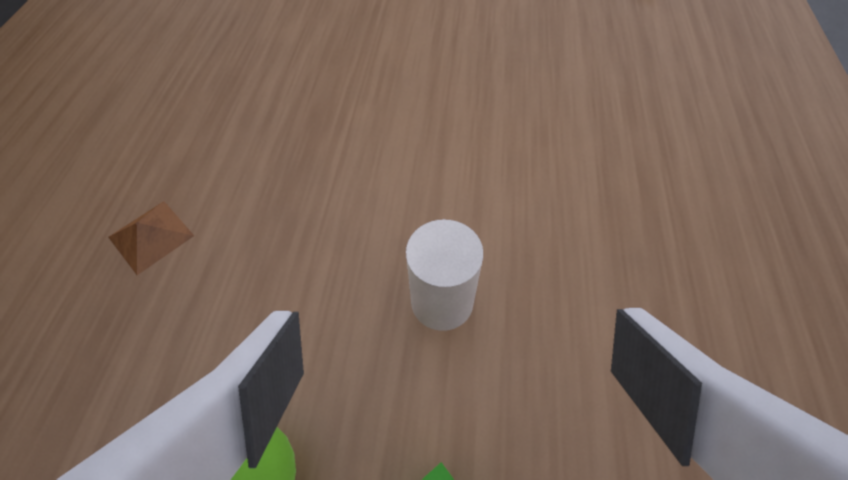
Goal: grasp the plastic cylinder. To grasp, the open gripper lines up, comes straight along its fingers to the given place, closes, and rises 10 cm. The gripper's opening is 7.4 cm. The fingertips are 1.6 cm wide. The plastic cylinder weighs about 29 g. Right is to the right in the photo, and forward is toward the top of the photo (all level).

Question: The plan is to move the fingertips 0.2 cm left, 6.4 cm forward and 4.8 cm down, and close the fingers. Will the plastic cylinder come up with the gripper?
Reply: Yes.

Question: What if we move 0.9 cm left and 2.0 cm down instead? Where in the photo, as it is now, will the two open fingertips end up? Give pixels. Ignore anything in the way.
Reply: (285, 365) and (553, 363)

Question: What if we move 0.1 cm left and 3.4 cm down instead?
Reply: (326, 378) and (571, 376)

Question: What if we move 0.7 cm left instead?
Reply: (272, 343) and (582, 340)
